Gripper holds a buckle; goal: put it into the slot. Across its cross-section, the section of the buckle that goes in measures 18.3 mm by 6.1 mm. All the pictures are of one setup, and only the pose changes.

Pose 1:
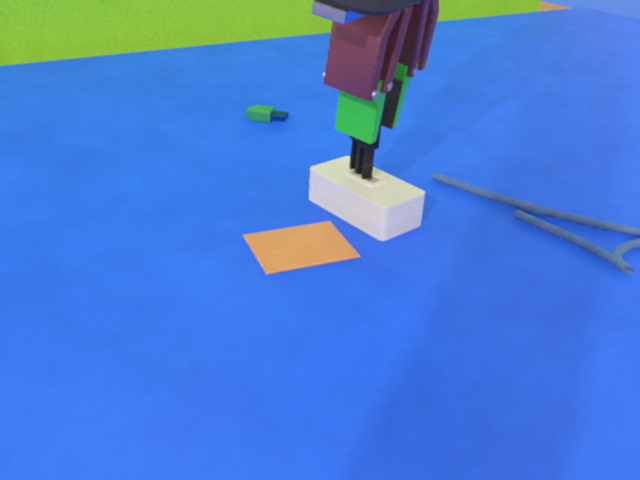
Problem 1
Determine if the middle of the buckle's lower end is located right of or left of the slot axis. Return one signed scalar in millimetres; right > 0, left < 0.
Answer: -3.1
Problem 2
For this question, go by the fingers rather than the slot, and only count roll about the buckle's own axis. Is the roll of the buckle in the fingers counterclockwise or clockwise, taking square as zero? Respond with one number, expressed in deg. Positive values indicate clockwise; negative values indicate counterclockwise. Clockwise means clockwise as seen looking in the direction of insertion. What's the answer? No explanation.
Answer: 31.2
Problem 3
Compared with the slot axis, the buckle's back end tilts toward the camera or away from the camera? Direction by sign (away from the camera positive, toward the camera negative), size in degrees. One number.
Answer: -1.1
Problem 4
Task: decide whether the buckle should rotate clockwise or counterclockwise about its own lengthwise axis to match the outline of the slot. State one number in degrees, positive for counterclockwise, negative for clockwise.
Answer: 13.5
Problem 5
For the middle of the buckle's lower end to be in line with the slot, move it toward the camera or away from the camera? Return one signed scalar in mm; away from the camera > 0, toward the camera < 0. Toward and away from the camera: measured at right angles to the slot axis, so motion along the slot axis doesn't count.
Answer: -2.9

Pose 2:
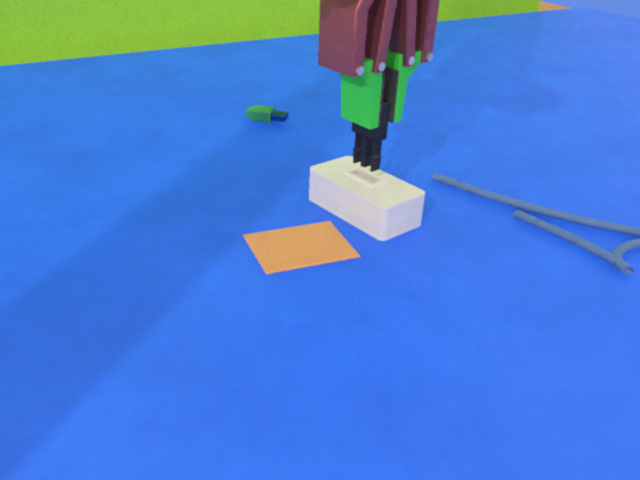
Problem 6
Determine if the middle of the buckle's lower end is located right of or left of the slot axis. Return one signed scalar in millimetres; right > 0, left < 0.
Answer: 0.0
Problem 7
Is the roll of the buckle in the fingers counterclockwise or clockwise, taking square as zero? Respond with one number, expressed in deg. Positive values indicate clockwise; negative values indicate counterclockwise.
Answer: 0.0
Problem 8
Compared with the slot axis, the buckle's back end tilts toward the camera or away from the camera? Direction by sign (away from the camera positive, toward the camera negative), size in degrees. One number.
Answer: 0.0
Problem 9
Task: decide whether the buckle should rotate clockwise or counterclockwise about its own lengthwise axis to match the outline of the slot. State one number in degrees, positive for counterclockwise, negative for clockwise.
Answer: 0.0
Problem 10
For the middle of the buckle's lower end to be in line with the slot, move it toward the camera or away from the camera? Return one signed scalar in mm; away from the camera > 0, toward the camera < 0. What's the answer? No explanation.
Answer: 0.0

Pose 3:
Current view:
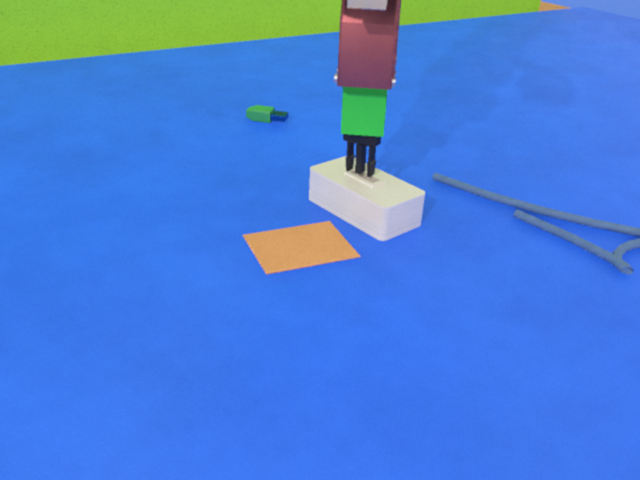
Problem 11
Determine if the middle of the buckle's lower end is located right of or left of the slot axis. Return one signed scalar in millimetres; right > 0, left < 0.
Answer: -3.2
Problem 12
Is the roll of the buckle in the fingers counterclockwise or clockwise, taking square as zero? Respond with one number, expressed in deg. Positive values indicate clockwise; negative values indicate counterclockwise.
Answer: 26.3
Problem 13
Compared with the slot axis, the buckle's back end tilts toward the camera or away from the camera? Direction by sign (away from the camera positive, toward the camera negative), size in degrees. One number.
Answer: 0.8
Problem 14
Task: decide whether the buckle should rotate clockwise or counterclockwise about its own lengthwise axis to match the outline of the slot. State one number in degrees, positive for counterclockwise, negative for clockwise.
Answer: -16.5
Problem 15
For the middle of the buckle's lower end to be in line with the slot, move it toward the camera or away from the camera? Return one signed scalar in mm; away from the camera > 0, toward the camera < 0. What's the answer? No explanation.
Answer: -3.6

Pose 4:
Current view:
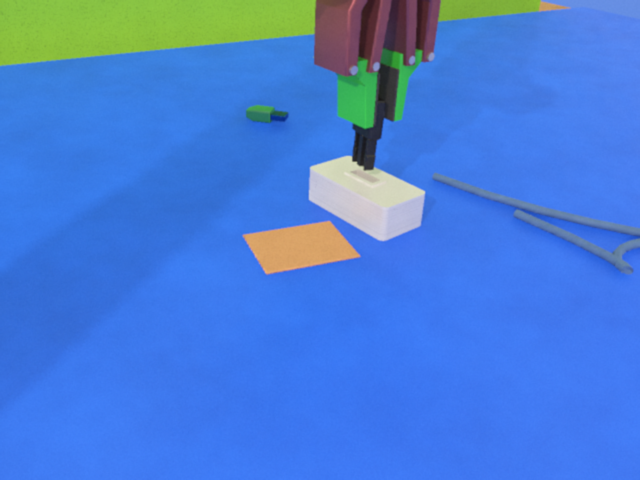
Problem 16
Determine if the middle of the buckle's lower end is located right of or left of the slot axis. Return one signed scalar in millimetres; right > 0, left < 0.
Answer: -2.1
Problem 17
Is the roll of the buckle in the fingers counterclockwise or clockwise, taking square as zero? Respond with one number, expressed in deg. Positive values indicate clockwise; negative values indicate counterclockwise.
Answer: 13.5
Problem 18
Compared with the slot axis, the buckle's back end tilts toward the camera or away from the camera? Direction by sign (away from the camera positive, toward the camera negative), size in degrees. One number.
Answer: 3.9
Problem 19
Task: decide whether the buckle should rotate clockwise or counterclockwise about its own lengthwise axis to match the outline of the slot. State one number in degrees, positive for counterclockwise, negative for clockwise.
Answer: 16.0
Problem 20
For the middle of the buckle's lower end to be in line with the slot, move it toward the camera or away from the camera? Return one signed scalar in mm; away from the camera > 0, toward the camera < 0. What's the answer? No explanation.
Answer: -2.1

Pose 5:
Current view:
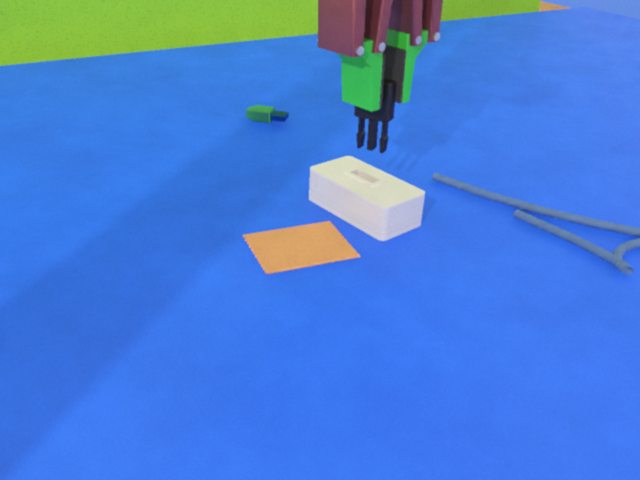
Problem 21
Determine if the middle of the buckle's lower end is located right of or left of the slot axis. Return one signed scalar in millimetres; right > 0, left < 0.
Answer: 2.4
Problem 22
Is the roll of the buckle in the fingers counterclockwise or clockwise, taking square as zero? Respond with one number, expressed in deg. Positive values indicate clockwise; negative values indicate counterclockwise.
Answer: -21.3
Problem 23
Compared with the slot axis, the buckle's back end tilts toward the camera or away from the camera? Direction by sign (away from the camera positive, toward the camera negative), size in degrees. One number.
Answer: 0.5
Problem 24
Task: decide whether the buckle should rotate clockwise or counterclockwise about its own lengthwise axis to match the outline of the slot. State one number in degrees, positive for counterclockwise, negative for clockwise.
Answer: -21.3
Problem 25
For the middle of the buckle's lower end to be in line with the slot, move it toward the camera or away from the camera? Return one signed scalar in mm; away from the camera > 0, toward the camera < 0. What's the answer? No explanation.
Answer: -4.5

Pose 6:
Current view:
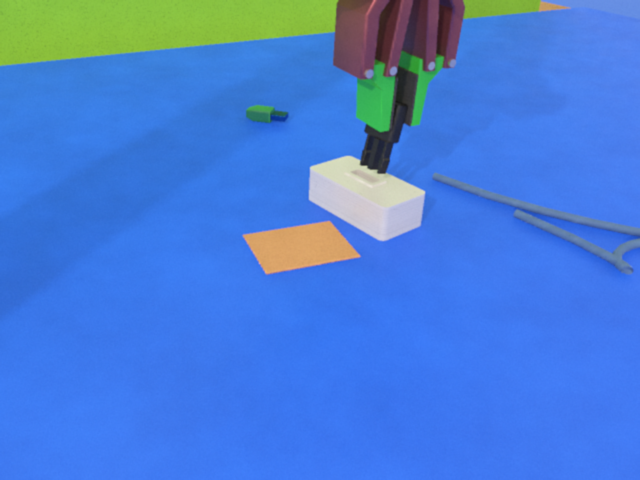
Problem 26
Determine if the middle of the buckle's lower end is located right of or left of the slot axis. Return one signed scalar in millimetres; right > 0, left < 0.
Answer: 3.9
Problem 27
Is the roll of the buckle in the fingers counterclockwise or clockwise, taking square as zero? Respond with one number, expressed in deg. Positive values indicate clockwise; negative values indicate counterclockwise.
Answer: -8.5
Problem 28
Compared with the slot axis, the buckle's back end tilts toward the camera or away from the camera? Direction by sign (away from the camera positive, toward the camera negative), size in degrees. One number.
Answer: 11.0
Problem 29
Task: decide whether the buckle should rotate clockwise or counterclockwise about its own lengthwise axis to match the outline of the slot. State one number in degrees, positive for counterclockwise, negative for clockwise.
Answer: 0.5
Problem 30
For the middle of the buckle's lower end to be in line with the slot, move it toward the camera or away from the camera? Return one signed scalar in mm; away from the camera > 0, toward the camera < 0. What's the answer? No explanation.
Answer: 1.8

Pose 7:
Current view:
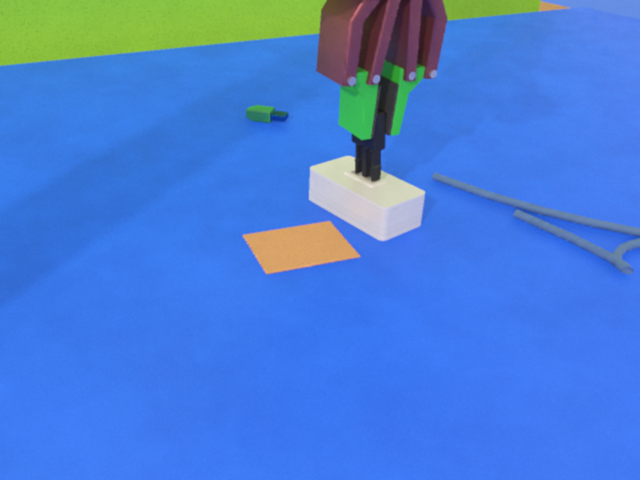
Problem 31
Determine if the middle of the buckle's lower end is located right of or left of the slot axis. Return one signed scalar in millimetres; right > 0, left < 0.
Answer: 1.5
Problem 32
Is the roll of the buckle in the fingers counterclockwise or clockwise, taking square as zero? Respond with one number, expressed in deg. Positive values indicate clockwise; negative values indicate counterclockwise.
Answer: -3.7
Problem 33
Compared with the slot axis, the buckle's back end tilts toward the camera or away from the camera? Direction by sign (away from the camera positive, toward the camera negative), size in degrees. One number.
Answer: 0.5
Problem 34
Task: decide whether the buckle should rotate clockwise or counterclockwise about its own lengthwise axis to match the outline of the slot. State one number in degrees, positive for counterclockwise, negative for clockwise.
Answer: 4.9
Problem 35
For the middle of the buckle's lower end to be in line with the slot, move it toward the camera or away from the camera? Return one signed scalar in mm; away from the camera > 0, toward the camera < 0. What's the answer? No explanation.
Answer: 1.3

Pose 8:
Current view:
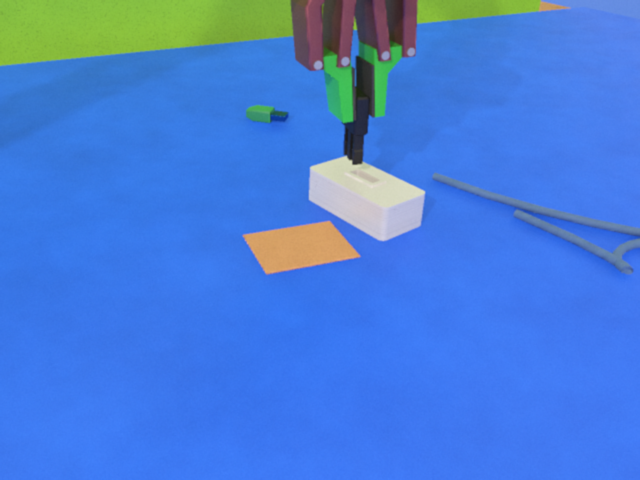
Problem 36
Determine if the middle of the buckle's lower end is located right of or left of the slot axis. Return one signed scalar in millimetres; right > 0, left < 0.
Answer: -8.2
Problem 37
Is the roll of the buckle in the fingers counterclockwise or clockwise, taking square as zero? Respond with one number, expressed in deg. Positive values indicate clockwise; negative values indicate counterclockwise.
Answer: 0.1
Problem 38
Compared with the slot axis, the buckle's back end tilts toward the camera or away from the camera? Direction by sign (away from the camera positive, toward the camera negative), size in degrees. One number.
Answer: -0.9
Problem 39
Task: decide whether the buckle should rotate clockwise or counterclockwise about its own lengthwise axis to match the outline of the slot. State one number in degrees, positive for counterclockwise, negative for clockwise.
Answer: 21.2
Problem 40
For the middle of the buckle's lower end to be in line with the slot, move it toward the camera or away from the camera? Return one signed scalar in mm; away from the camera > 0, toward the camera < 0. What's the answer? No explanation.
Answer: -7.9
